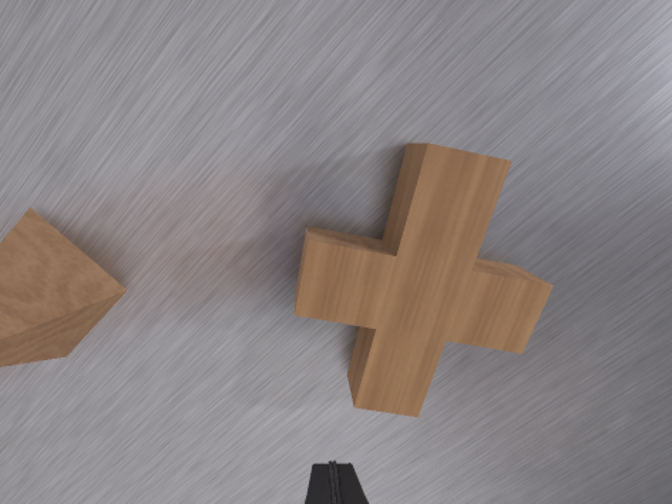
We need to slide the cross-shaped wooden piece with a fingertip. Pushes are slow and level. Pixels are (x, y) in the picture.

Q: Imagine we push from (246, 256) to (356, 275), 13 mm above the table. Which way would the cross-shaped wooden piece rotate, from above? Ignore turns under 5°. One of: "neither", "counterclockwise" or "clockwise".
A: neither
